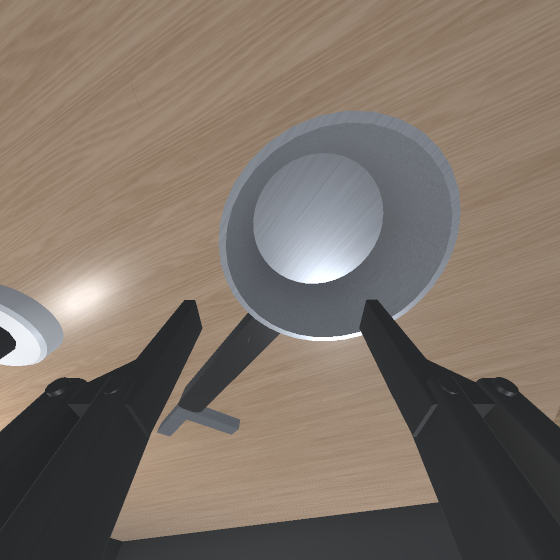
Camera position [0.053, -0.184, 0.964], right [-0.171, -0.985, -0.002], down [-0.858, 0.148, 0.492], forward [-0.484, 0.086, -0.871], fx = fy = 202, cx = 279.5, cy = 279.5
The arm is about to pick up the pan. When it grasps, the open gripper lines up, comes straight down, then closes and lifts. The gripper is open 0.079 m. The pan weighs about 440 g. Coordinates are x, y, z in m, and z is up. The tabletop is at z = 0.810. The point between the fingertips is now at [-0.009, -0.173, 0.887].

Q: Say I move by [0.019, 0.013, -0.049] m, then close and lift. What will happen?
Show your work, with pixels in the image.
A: Open fingertips: [195, 246] and [316, 246]
Their height above the table: 0.028 m
Way in: clear.
The fingers overlap it by 0.032 m from their tips.
Width at the pads: 0.008 m
Once gripped, the pads press on it about 10° from head-on.
Weight: about 440 g
Center of mass: [312, 247], 0.048 m horizontally from the middle of where it's gripped
The pads can hold that.
Answer: It's held firmly, and lifts cleanly.

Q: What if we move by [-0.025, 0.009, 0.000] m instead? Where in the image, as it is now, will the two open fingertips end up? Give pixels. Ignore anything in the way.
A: [200, 353] and [344, 352]

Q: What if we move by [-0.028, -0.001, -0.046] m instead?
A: [235, 303] and [341, 303]

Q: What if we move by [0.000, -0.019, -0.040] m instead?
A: [249, 271] and [371, 271]

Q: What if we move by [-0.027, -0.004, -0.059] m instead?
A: [241, 292] and [340, 292]
